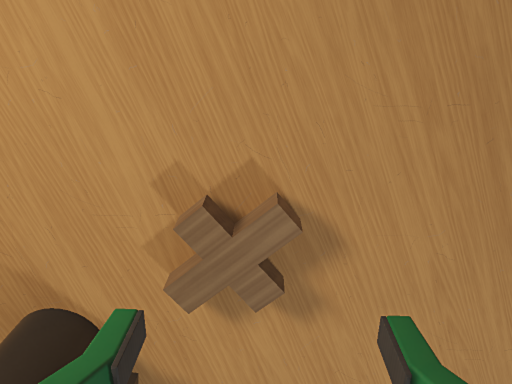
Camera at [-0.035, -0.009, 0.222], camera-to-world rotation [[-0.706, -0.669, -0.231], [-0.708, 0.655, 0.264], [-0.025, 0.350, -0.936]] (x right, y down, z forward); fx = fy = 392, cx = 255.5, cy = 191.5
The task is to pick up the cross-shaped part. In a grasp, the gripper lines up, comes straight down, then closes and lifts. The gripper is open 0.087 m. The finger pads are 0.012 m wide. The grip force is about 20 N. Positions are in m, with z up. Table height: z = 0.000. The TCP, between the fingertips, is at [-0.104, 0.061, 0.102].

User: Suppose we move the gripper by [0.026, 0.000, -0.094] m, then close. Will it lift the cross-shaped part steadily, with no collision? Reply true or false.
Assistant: false

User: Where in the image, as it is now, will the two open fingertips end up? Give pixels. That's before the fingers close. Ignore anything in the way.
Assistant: [157, 190] and [306, 193]

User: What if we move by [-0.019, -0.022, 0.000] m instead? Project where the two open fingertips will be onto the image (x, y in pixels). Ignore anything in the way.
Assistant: [221, 318] and [457, 325]
